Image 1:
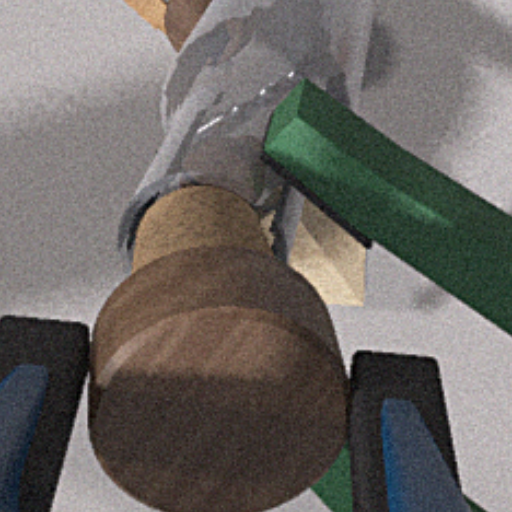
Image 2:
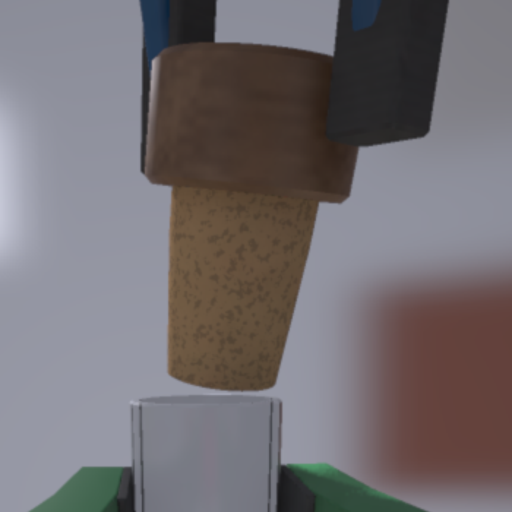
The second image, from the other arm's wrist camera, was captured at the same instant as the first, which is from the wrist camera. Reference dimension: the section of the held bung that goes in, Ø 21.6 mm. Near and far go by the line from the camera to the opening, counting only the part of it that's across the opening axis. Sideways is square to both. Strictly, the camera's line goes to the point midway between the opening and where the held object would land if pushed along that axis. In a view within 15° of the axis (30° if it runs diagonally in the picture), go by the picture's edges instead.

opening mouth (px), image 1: (202, 253)
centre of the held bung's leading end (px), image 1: (200, 244)
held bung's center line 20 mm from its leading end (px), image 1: (209, 317)
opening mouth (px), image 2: (205, 399)
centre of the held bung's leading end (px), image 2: (221, 376)
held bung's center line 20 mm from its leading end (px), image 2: (238, 247)
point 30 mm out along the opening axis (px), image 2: (205, 202)
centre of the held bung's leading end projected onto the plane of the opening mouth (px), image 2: (221, 398)
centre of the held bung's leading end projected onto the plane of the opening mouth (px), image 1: (204, 233)
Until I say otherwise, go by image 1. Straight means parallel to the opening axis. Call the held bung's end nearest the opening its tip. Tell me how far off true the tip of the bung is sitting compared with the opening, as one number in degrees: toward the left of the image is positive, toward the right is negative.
13°
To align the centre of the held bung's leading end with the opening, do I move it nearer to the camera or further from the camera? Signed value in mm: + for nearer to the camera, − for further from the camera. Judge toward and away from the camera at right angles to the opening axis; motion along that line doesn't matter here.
-3
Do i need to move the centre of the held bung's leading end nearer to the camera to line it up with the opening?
no
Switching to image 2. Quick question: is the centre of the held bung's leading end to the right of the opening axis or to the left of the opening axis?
right
